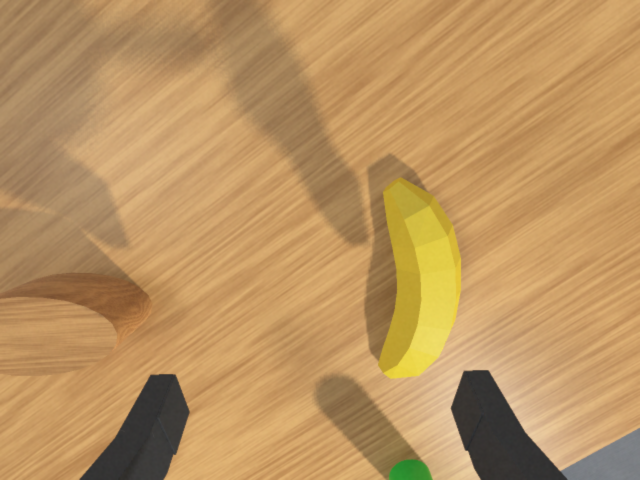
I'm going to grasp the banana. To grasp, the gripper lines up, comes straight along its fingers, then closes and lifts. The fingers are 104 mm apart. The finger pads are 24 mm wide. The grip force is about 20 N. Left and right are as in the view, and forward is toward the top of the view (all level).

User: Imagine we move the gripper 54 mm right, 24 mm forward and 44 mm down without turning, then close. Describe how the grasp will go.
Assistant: It's held firmly, and lifts cleanly.
